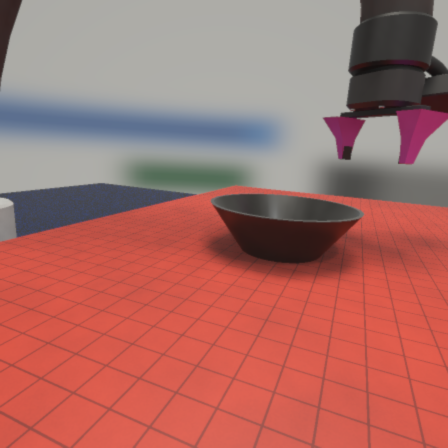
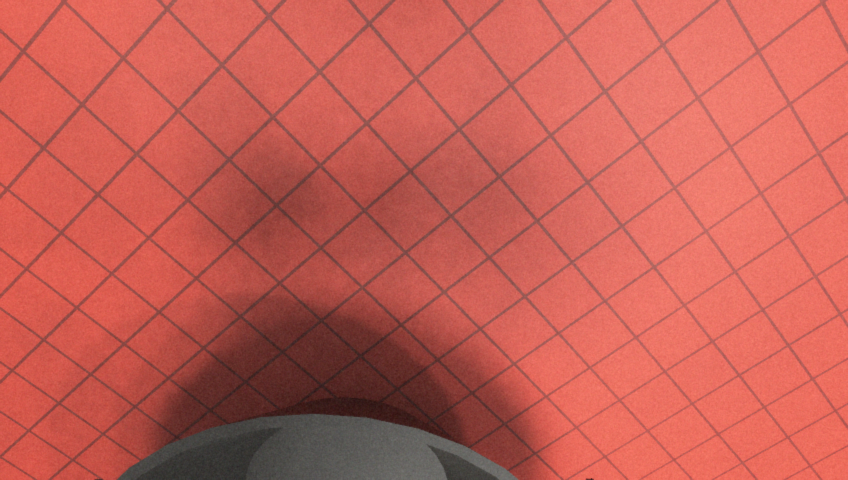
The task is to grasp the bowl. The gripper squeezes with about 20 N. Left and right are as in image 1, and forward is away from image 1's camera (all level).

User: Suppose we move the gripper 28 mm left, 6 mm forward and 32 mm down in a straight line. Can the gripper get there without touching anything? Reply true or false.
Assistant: true
